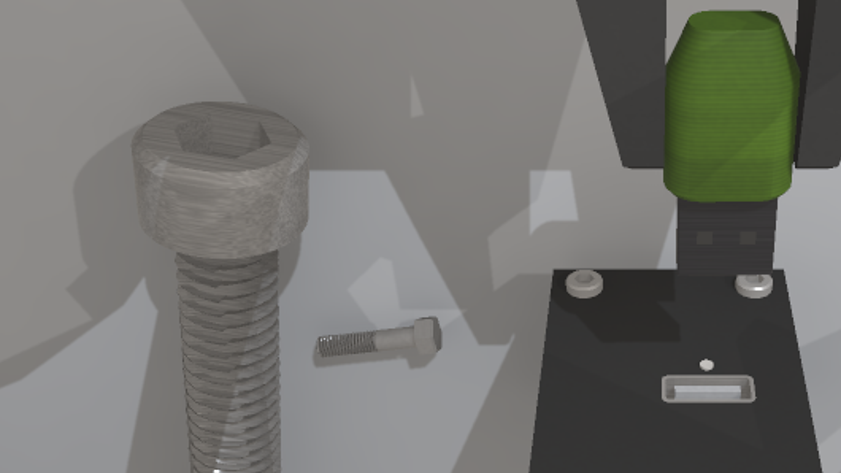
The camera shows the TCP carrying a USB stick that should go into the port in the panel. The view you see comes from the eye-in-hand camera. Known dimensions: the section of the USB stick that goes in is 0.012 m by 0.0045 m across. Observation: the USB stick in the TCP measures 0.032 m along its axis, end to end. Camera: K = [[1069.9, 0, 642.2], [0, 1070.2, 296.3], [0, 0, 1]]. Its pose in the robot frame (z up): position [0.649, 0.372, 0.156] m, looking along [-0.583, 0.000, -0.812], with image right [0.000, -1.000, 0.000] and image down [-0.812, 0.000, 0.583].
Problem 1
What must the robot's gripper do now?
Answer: Shift the USB stick 1.3 mm left and 5.2 mm farther from the camera. Then slide it straight in.
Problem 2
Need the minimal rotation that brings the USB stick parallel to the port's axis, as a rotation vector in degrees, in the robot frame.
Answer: [0, 0, -1]
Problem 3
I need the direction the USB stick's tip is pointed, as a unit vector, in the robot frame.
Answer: [-1.00, -0.01, 0.00]
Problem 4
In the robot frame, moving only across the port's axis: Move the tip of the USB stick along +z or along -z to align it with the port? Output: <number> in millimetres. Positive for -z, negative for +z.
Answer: 5.3
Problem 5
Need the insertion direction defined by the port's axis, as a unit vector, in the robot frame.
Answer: [-1.00, 0.00, 0.00]
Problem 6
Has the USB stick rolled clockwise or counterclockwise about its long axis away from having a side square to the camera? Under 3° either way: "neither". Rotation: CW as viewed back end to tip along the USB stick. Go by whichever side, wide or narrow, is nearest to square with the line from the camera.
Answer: Counterclockwise
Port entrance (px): [708, 388]
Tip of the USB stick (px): [723, 266]
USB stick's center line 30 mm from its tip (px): [733, 41]
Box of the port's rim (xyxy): [665, 378, 751, 399]
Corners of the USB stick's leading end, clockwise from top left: [675, 256], [769, 256], [772, 276], [676, 276]
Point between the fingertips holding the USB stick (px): [727, 155]
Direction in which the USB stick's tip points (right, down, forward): [0.01, 0.81, 0.58]
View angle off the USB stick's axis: 56°
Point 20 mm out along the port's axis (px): [713, 275]
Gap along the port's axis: 25.0 mm
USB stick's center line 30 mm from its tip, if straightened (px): [735, 41]
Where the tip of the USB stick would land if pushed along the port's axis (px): [715, 413]
